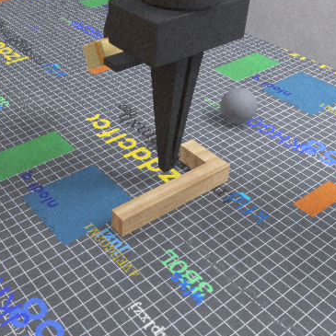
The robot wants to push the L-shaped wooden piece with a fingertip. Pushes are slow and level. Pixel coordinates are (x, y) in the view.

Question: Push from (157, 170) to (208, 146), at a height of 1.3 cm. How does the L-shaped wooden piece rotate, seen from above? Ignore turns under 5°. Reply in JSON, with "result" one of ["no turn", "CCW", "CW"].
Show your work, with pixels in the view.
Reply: In the view, it goes mostly right.
The center of mass is at (179, 185).
The push's line passes above the center of mass.
Pushing right, above the center of mass, turns it clockwise.
Answer: {"result": "CW"}
